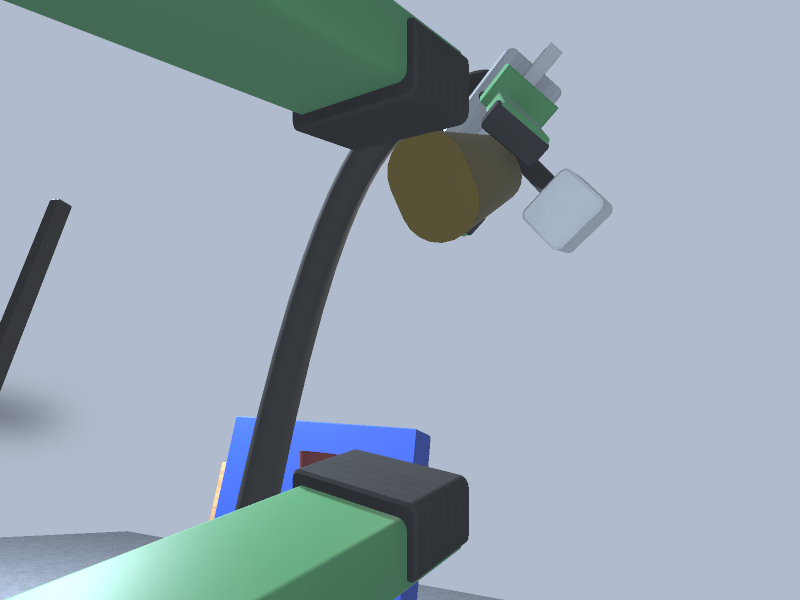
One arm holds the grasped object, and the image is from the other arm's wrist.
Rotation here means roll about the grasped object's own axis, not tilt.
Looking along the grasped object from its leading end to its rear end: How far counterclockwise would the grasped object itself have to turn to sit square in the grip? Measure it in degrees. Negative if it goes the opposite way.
25
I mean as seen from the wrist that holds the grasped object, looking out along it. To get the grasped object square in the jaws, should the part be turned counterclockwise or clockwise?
Clockwise
